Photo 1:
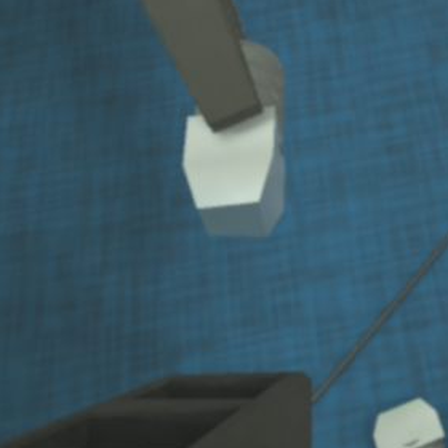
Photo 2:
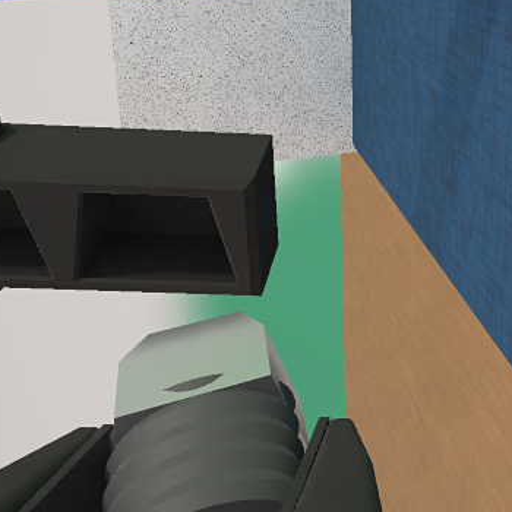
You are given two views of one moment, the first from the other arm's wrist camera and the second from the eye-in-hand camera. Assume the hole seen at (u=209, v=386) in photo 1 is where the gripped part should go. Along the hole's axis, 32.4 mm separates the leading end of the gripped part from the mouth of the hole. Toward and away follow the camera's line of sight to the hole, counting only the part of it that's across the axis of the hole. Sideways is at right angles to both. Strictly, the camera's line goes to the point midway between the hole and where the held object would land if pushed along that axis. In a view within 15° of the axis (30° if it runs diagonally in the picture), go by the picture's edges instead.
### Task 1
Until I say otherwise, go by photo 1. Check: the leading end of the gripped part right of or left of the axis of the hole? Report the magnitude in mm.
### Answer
3.7 mm right

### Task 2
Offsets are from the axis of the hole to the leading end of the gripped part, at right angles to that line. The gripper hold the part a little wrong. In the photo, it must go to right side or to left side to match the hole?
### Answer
Left side

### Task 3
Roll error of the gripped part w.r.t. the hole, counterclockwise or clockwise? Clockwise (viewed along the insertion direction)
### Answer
Counterclockwise

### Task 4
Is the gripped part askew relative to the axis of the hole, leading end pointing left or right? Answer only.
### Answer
Left

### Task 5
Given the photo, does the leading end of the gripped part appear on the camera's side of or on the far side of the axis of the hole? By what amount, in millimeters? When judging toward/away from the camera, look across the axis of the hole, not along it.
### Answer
20.4 mm to the far side

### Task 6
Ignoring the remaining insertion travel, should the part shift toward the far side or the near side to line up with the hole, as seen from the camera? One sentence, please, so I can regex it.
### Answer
It should shift toward the near side.

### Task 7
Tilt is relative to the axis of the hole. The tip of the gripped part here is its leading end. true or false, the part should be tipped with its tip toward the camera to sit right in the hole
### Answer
false

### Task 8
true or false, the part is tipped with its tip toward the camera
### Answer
true
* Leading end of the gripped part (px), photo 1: (233, 221)
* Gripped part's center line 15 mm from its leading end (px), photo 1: (237, 160)
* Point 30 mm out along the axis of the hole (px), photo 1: (215, 227)
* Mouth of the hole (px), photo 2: (150, 240)
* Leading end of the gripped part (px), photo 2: (201, 350)
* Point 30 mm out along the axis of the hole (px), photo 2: (92, 342)
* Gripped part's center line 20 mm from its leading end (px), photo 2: (205, 437)
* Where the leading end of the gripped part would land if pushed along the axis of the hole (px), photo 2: (245, 239)
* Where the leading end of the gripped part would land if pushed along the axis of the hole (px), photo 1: (228, 373)

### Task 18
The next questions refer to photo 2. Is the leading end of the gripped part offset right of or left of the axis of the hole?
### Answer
Right

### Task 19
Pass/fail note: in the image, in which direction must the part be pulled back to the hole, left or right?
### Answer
Left
